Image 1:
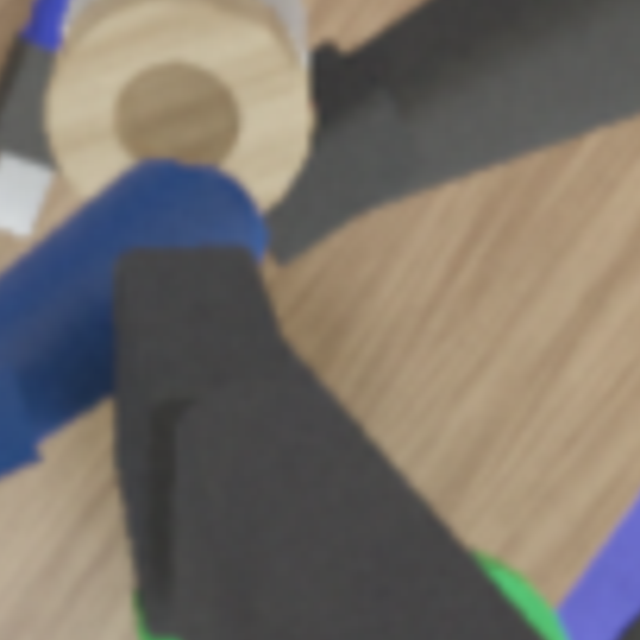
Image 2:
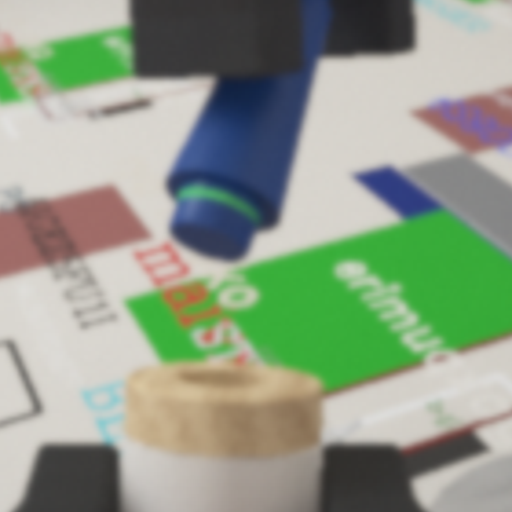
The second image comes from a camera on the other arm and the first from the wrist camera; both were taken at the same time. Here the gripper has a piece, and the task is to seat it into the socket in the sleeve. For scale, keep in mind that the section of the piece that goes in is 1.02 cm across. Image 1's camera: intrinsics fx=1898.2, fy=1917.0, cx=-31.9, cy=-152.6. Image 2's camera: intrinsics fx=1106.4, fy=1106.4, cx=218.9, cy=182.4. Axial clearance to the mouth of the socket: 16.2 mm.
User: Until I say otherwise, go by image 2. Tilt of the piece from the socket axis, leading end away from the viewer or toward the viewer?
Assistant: toward

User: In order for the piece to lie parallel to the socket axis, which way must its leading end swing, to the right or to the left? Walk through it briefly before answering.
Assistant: Leading end at (207, 243)
20 mm back along its center line: (258, 102)
If it were straight, that would be at (214, 72)
The difference has a component of 46.5 px to the right
At about 8.27 px/mm, that's 46.5 / 8.27 = 5.6 mm
Its rear end leans asin(5.6 / 20) = 16° that way, so its leading end points to the left
Answer: right

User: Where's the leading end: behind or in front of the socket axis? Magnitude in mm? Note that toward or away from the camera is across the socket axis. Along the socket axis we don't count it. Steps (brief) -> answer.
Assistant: Image 2: leading end at (207, 243), socket at (224, 378)
Image 1: leading end at (214, 220), socket at (176, 120)
Let g be the gap along the axis, d the offset away from image 2's camera, and s the offset to the right in image 2
s ≈ -2.7 mm
In image 2 it looks 15.5 mm out along the axis: 0.98 g + 0.18 d = 15.5
In image 1 it looks 3.8 mm across the axis (right is positive): -0.82 d - 0.57 s = 3.8
Solving: g = 16.3 mm, d = -2.8 mm
Answer: in front, 2.8 mm

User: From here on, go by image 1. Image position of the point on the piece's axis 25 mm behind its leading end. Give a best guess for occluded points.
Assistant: (33, 349)

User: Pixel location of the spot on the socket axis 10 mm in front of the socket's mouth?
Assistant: (171, 172)

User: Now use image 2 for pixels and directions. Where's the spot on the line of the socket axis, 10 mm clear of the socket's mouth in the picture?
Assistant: (228, 294)

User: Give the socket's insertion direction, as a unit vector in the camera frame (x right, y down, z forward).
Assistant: [-0.04, 1.00, 0.00]

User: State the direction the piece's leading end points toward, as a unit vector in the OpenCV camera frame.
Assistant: [-0.32, 0.85, -0.41]

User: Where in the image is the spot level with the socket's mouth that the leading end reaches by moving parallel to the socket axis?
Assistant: (201, 381)

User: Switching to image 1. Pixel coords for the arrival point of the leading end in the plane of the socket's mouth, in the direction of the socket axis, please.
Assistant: (217, 131)
